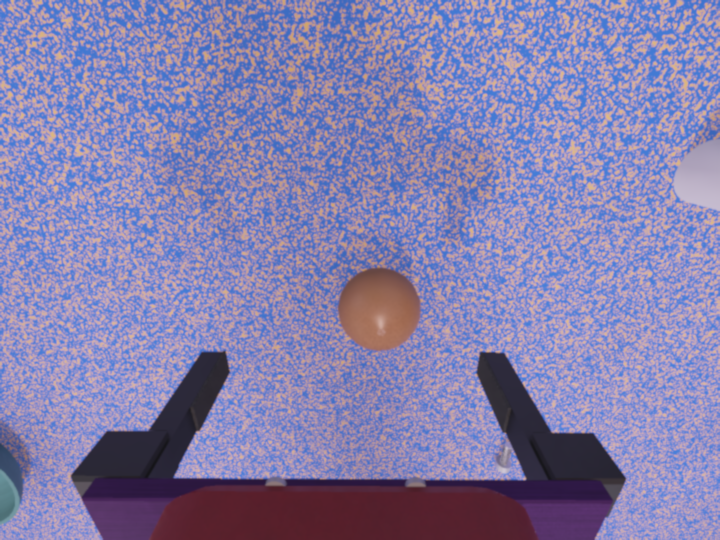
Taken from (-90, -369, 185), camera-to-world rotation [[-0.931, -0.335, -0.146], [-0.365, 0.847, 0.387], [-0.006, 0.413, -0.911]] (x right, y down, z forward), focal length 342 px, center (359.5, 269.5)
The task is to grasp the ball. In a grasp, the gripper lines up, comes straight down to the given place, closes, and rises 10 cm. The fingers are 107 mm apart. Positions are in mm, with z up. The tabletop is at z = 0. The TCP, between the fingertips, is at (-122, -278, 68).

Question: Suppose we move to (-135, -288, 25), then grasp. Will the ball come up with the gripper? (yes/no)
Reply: yes

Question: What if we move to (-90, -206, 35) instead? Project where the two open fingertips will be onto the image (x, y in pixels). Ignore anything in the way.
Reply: (168, 400) and (350, 401)

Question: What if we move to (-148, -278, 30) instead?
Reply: (301, 330) and (499, 330)

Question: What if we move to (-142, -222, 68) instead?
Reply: (243, 457) and (457, 458)

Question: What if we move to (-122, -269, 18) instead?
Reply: (255, 315) and (443, 316)
